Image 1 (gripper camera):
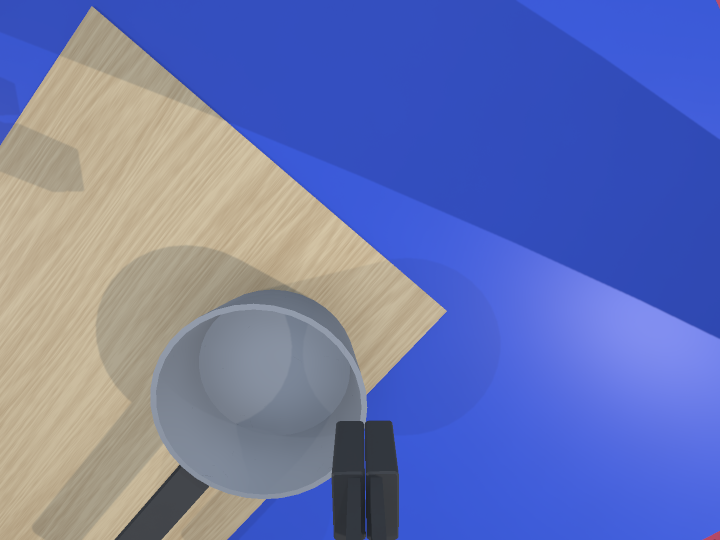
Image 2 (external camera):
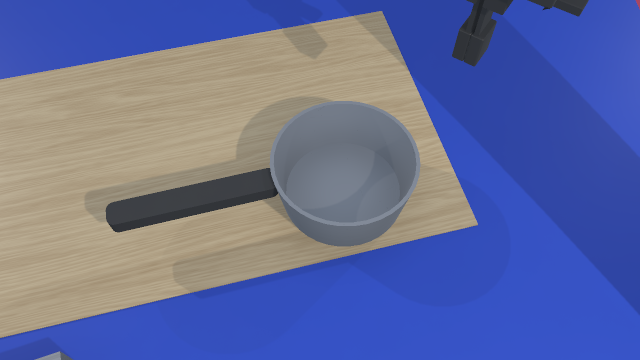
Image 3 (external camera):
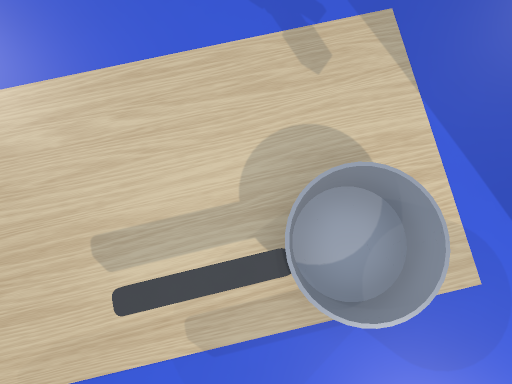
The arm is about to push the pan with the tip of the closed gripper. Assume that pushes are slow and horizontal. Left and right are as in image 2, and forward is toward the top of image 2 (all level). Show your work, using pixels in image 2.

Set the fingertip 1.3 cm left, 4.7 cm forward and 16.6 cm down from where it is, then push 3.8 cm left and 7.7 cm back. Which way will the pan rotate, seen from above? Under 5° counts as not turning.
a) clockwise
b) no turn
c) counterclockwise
Center of mass: (332, 182)
Path: (411, 138) to (377, 205)
Looking along the push, its line passes 4.5 cm left of the center of mass.
Pushing on the left turns it clockwise.
Answer: a
